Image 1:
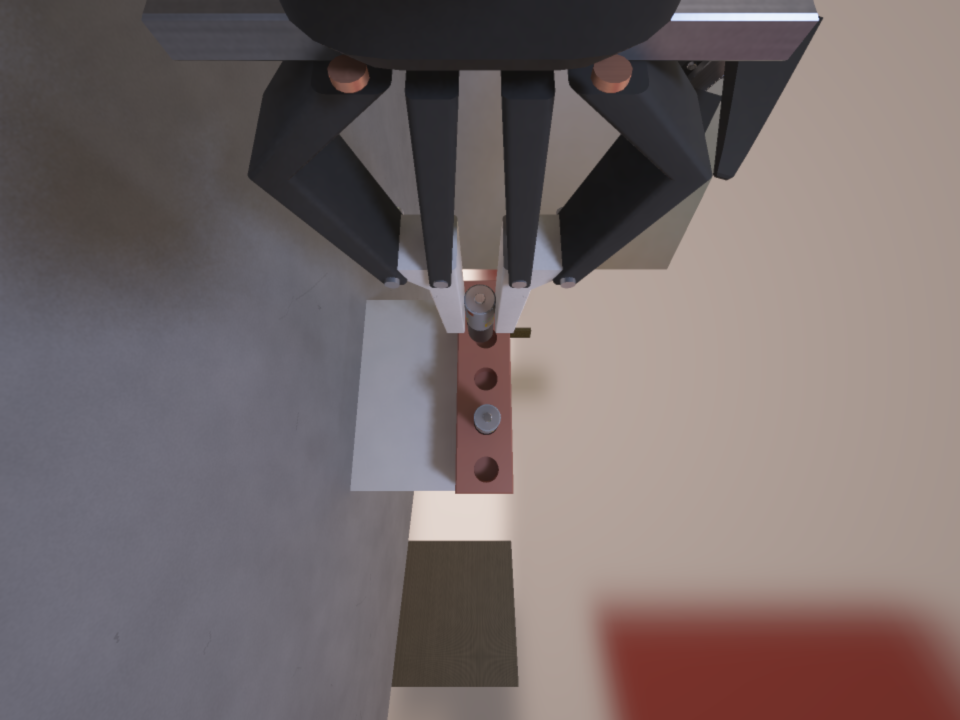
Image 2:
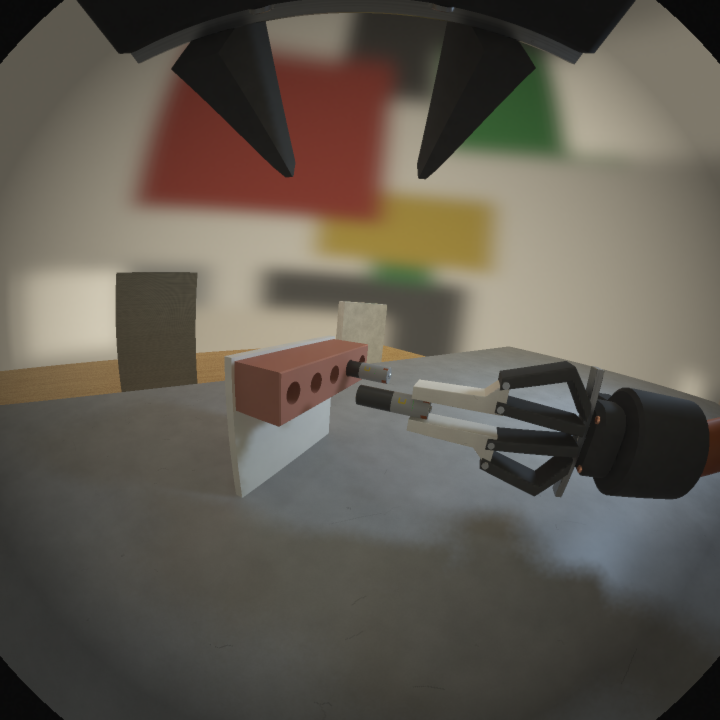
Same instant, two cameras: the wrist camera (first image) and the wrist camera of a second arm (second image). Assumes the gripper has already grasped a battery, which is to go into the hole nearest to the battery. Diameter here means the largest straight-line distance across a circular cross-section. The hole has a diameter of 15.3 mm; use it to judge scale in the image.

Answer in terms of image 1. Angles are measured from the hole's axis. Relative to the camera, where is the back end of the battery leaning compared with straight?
Toward the camera
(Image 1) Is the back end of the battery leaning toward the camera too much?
Yes
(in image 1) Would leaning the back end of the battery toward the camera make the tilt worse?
Yes
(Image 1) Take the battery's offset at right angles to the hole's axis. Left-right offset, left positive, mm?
3 mm
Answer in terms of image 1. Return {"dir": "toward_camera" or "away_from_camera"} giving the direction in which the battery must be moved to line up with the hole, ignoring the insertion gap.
{"dir": "away_from_camera"}
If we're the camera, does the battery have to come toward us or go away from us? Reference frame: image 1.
away from us
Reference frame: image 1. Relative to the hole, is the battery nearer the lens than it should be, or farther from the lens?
Nearer
